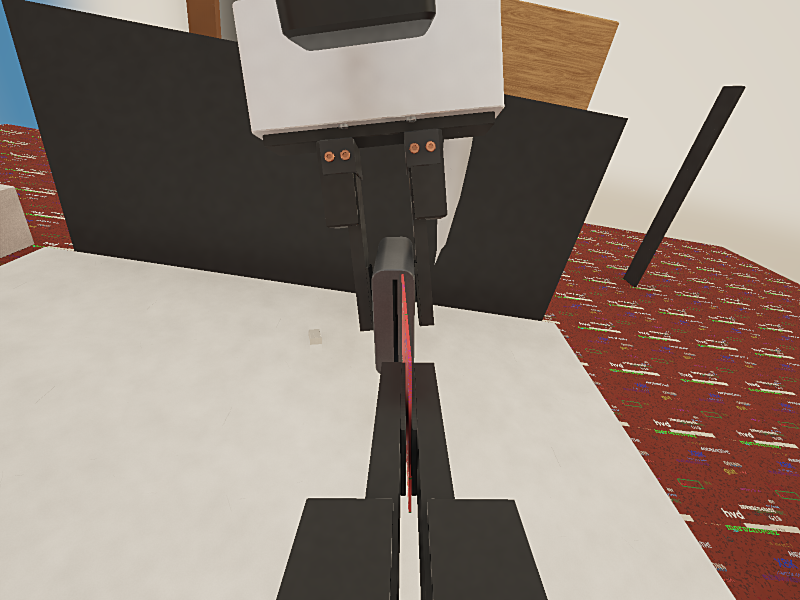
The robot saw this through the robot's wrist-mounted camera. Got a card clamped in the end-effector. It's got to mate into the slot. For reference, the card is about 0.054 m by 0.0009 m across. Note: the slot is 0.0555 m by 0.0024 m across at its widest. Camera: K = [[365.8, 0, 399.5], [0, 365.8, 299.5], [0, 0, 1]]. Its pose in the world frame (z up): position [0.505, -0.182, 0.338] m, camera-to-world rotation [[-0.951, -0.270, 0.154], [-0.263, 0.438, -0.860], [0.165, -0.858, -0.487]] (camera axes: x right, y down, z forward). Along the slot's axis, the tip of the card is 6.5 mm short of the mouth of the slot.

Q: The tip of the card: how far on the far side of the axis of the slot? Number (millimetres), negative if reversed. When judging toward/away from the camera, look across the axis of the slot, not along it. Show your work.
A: Tip at (402, 325), slot at (395, 327)
Gap along the axis ≈ 6.5 mm
Pushed straight in, it lands at (402, 318)
Its miss has a component of 8.6 px to the near side
Scale that way ≈ 1.63 px/mm
Offset = 8.6 / 1.63 = 5.3 mm
Answer: -5.3
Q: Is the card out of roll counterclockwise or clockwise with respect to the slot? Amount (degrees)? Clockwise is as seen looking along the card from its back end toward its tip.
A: 0°
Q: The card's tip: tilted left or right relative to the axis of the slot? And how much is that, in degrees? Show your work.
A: Tip at (402, 325)
50 mm back along its center line: (406, 377)
If it were straight, that would be at (402, 390)
The difference has a component of 3.3 px right
At about 2.59 px/mm, that's 3.3 / 2.59 = 1.3 mm
Its back end leans asin(1.3 / 50) = 1° that way, so its tip points left
Answer: 1° left
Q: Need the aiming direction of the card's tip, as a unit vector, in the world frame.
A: [0.25, -0.95, -0.17]
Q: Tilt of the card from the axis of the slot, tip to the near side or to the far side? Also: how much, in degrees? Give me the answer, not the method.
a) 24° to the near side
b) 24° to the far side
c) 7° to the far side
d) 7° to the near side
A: c
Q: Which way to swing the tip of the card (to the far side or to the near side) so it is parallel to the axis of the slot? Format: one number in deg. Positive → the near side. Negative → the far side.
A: 7
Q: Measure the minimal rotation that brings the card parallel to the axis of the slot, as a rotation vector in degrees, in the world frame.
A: [-7, -2, 0]
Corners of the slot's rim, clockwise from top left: (392, 279), (397, 279), (398, 369), (394, 369)
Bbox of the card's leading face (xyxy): [401, 276, 404, 369]
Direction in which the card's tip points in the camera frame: [-0.02, -0.34, 0.94]
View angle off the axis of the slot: 31°
